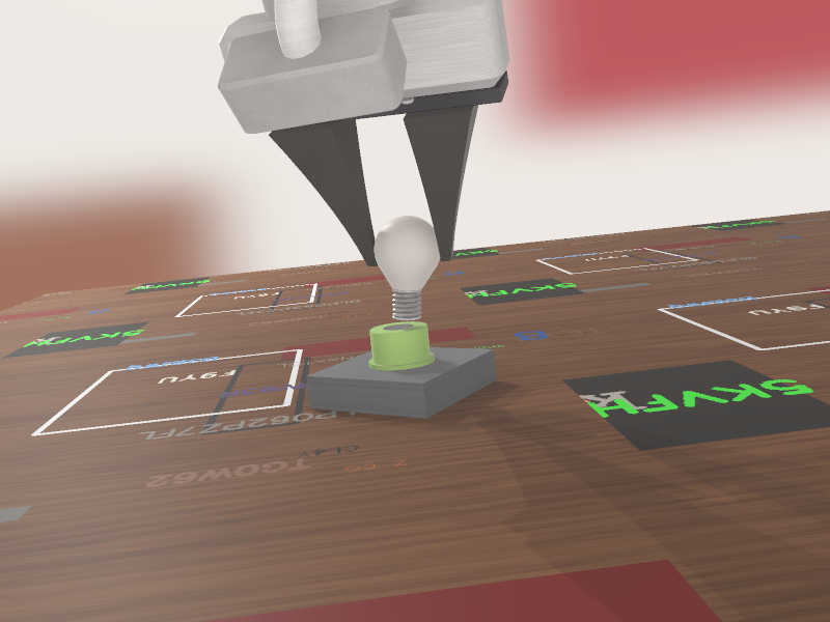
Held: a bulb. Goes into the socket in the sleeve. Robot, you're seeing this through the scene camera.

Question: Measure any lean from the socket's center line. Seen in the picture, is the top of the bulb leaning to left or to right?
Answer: right

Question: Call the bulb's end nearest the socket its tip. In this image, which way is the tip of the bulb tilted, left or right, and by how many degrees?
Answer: Left, 6.4 degrees

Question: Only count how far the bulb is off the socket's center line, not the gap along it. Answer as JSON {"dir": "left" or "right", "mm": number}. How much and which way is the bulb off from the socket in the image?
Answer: {"dir": "right", "mm": 4.3}

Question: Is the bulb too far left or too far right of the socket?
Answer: right

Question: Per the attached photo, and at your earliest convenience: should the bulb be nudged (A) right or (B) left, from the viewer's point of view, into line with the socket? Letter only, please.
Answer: B
